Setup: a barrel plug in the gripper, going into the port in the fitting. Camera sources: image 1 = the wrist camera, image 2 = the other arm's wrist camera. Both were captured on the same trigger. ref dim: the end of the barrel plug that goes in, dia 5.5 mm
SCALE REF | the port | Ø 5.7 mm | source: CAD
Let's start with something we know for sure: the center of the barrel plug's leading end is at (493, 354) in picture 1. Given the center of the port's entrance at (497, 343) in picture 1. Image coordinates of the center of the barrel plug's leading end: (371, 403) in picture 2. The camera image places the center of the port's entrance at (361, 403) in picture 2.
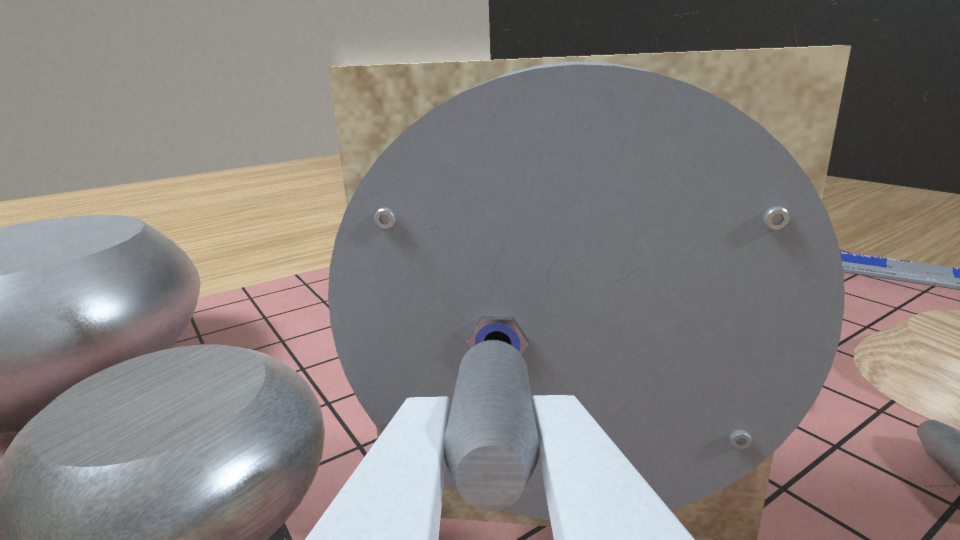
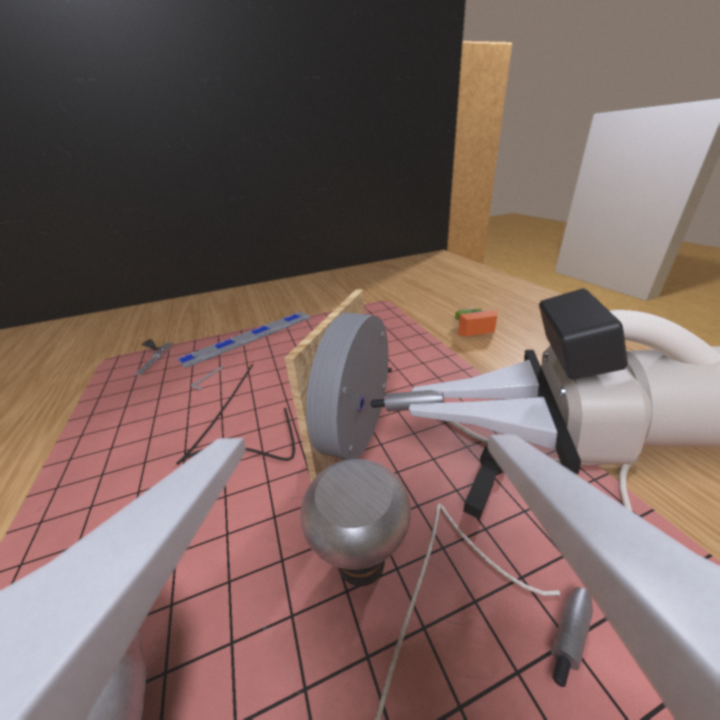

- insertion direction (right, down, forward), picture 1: [0.14, -0.37, 0.92]
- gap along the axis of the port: 6.8 mm
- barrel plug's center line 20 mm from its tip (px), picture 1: (492, 392)
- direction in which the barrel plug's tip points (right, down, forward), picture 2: [-0.92, 0.12, 0.36]

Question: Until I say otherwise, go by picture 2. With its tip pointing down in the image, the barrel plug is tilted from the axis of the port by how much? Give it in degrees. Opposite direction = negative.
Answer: 15

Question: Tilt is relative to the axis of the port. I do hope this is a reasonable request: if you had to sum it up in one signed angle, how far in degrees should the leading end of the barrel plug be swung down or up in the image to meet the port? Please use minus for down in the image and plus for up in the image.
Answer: +15°
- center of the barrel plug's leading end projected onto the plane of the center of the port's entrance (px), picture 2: (361, 402)

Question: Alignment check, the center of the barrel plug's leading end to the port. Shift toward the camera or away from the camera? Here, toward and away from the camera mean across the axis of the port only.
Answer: away

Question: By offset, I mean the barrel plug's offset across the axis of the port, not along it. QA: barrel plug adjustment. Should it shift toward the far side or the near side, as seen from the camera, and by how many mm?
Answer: Far side, 0.8 mm

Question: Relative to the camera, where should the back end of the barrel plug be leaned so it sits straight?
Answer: Away from the camera

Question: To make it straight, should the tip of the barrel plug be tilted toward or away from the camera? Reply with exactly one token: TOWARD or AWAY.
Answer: TOWARD
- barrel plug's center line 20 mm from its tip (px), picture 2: (401, 401)

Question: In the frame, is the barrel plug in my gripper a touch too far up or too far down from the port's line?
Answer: up

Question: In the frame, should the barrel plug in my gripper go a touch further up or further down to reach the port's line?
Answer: down
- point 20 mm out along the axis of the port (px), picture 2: (390, 409)
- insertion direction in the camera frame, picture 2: [-0.93, -0.14, 0.34]
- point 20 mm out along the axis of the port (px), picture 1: (484, 401)
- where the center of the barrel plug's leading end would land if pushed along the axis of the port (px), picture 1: (497, 337)

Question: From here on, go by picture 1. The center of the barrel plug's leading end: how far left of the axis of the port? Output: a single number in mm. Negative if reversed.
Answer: 0.3
